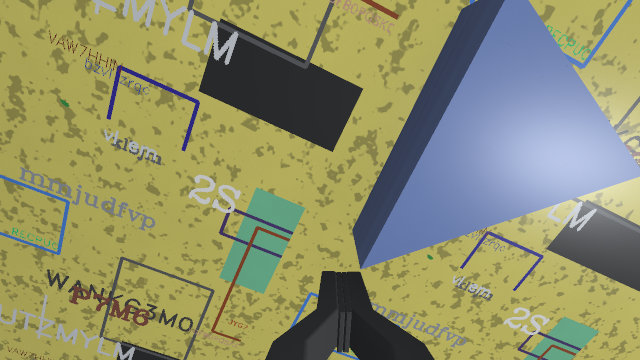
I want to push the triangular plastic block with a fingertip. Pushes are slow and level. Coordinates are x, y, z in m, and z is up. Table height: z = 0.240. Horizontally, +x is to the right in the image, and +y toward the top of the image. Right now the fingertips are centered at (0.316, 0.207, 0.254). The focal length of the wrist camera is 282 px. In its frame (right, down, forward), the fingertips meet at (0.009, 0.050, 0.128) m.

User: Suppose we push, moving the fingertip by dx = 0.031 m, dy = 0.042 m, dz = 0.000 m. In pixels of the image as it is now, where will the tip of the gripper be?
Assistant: (420, 204)

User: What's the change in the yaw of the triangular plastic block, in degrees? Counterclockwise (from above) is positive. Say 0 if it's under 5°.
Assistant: -23
